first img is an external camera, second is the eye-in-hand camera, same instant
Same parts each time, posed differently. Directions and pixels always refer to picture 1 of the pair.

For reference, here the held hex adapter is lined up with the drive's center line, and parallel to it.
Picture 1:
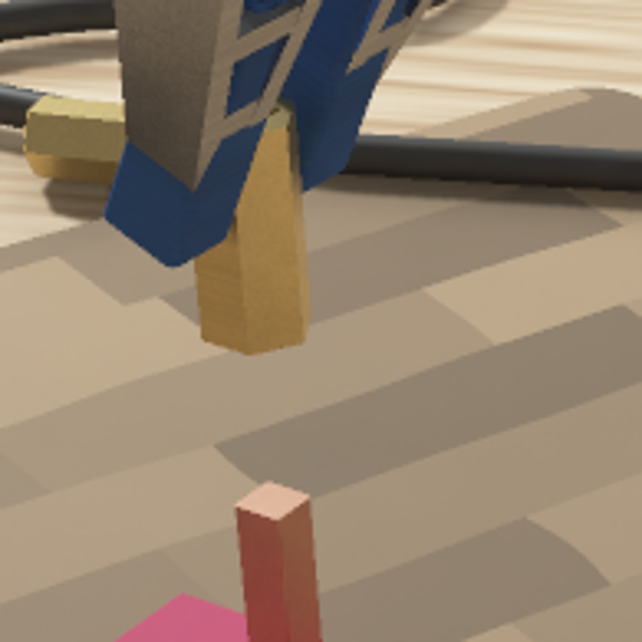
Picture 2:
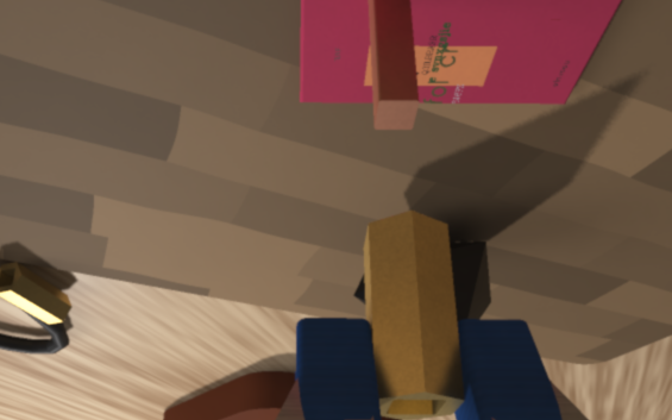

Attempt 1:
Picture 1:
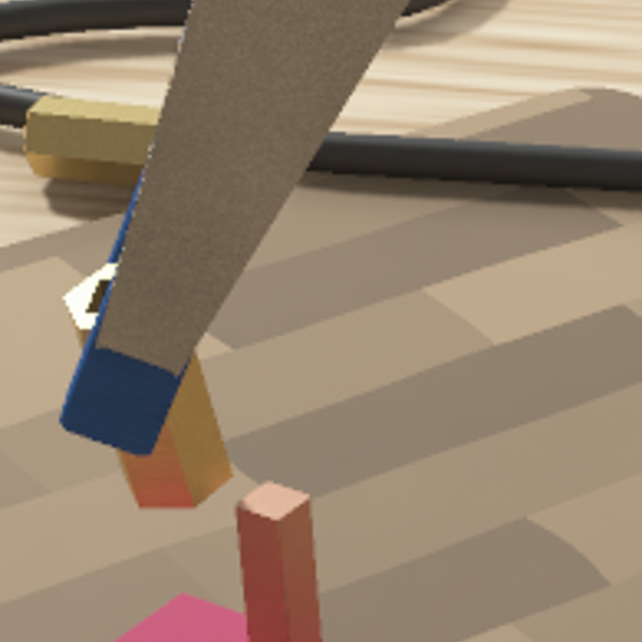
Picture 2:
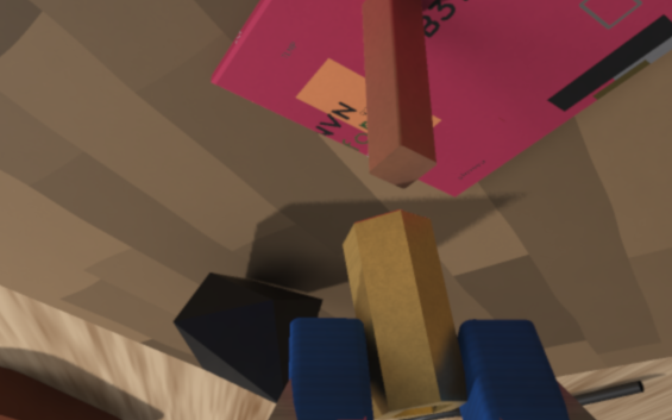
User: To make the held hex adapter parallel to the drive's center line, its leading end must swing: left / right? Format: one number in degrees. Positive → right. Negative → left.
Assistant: -9

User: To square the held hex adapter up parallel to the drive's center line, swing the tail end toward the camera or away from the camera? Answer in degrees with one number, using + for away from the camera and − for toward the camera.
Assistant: 8
